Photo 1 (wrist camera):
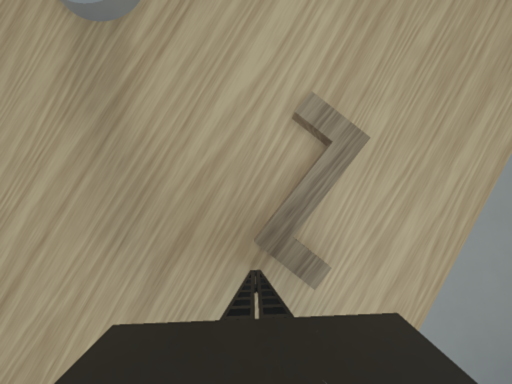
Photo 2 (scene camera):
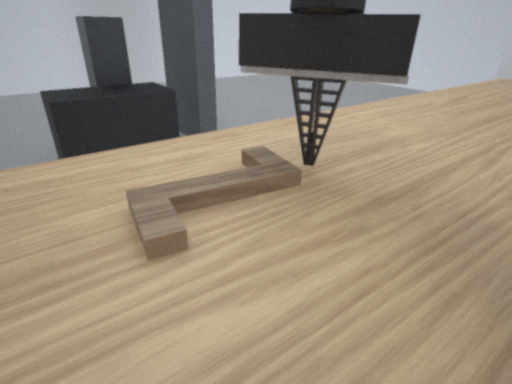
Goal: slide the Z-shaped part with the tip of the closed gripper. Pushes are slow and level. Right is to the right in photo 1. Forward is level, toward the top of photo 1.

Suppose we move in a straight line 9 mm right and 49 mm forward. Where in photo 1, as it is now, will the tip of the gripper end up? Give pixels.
[265, 217]

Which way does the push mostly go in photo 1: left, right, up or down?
up

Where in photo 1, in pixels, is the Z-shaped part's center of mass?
[310, 189]

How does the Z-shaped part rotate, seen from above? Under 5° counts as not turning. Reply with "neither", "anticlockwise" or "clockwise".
clockwise
